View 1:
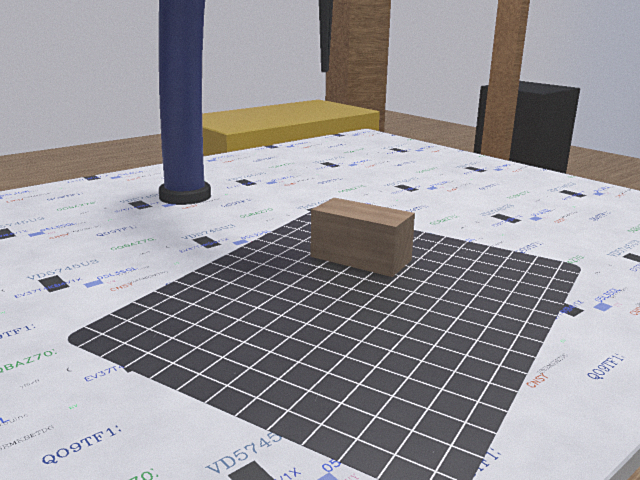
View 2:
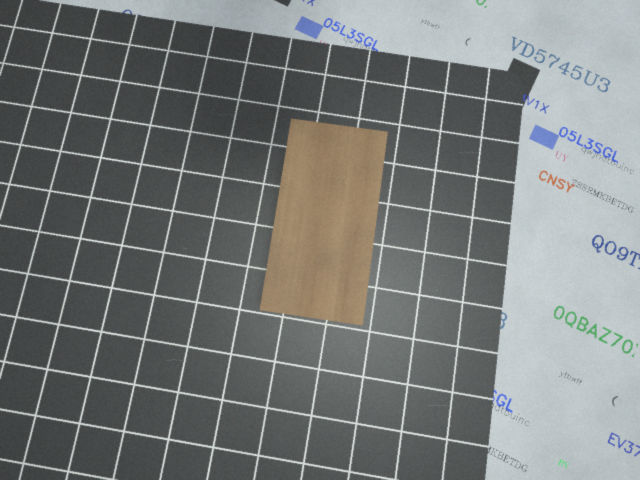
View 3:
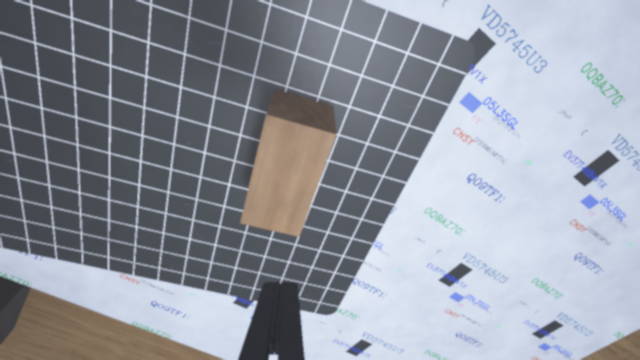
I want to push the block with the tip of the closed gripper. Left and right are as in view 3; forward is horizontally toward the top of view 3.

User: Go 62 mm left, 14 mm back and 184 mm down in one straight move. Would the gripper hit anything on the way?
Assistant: No
